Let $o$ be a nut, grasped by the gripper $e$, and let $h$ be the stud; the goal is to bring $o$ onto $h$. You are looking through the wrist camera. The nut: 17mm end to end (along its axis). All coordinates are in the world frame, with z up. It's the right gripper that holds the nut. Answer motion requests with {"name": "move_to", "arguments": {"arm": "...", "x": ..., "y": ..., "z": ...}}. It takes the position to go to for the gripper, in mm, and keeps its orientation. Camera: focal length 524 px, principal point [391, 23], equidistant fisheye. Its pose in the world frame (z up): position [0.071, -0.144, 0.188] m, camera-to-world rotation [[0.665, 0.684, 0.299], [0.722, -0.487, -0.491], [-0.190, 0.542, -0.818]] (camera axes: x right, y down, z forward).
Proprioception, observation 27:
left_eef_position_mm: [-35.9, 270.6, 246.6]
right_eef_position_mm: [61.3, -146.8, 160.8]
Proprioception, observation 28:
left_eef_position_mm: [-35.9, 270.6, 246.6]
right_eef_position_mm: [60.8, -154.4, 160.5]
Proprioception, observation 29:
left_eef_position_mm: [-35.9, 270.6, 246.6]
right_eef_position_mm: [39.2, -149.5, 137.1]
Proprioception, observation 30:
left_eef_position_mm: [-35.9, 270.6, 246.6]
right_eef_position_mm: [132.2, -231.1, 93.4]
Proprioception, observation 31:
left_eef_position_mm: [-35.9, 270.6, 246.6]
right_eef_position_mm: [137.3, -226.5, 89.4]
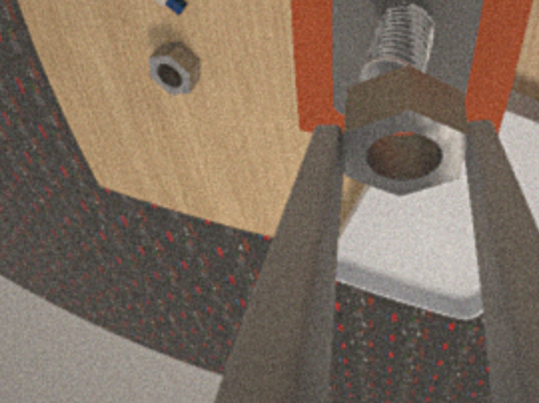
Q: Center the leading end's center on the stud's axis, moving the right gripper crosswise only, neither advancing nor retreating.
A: {"name": "move_to", "arguments": {"arm": "right", "x": 133.6, "y": -231.7, "z": 89.4}}
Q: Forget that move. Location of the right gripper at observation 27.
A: [61.3, -146.8, 160.8]
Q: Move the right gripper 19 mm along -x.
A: {"name": "move_to", "arguments": {"arm": "right", "x": 118.3, "y": -226.5, "z": 89.4}}
